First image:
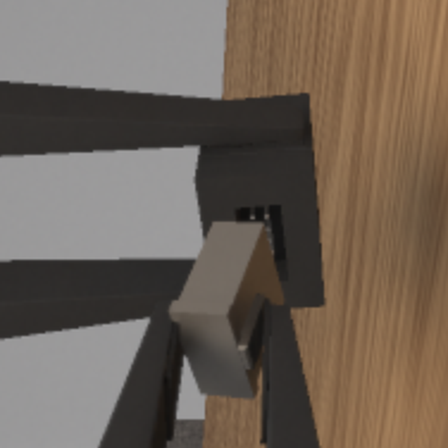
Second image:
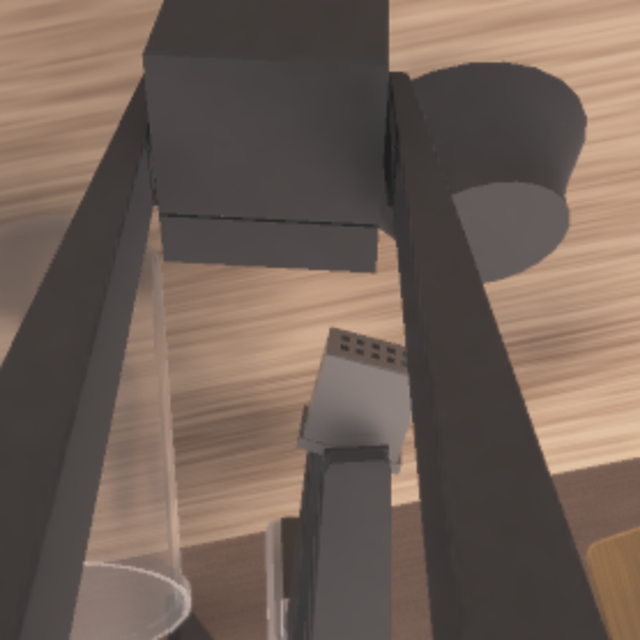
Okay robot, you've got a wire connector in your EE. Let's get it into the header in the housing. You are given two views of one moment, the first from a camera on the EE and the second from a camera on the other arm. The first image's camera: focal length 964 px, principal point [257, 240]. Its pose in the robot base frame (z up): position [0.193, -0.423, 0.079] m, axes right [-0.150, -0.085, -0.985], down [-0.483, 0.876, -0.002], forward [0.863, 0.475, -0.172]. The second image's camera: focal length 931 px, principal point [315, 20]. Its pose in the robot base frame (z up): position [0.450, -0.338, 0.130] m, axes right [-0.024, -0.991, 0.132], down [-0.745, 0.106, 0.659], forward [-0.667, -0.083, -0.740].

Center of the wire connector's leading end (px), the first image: [250, 260]
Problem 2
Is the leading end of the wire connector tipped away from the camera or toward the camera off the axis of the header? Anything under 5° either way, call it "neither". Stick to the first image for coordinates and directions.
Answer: Toward
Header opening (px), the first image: [262, 245]
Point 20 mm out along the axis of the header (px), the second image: [278, 309]
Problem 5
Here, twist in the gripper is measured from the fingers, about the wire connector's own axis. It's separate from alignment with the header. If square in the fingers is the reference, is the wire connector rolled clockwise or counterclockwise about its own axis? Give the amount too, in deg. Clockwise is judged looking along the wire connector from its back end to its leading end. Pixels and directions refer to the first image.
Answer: 13.5° counterclockwise
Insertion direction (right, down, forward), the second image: [0.01, -0.85, -0.53]
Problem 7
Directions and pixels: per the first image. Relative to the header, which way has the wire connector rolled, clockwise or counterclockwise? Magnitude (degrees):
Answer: 4.2° counterclockwise
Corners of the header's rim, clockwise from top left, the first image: [234, 208], [280, 204], [288, 281], [244, 284]
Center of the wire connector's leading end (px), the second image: [375, 351]
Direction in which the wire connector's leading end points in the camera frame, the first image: [0.27, -0.69, 0.68]
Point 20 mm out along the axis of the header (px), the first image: [260, 311]
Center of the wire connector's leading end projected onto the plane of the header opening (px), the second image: [385, 217]
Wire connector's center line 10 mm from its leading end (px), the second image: [360, 403]
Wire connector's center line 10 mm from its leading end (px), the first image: [230, 311]
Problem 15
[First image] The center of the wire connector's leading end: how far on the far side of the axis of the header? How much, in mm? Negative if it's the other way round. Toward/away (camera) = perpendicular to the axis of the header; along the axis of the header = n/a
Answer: -15.4
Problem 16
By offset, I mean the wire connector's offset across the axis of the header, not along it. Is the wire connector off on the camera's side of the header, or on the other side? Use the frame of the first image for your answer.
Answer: the camera's side
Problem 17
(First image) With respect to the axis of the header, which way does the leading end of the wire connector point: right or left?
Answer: Right
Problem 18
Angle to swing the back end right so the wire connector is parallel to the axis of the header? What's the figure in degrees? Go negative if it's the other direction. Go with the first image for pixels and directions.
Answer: 13.8
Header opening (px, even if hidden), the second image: [276, 213]
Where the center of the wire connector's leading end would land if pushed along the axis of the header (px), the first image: [255, 168]
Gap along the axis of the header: 28.8 mm
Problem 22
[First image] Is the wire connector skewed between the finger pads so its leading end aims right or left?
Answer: Right
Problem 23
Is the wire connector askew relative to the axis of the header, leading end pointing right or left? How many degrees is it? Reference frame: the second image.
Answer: 12.1° right
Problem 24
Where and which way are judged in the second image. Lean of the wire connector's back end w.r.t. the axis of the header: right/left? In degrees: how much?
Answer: 12.1° left
